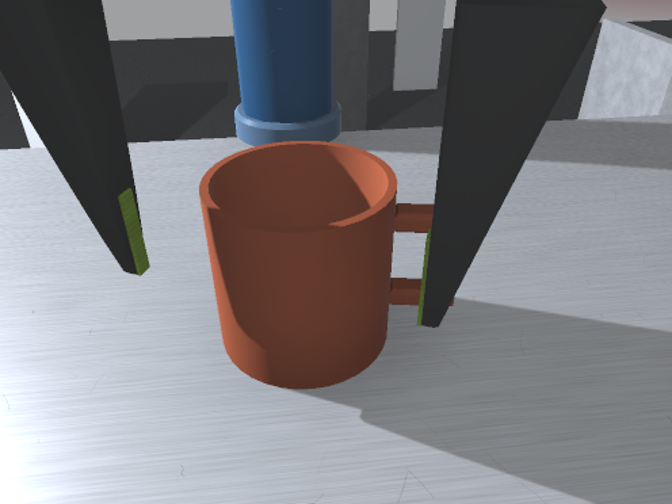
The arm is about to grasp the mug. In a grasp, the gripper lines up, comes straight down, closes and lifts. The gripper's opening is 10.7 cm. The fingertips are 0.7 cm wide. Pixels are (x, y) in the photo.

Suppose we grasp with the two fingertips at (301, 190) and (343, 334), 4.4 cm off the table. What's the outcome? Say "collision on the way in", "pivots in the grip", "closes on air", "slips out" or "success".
success
